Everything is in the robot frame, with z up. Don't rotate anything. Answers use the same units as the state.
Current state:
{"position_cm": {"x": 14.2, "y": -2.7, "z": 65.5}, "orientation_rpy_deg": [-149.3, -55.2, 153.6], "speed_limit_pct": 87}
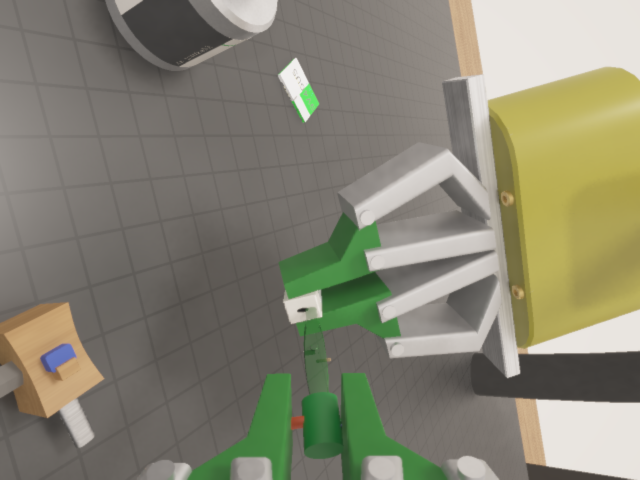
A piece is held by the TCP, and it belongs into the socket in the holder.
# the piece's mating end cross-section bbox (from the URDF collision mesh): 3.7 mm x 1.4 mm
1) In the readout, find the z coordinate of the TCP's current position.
65.5
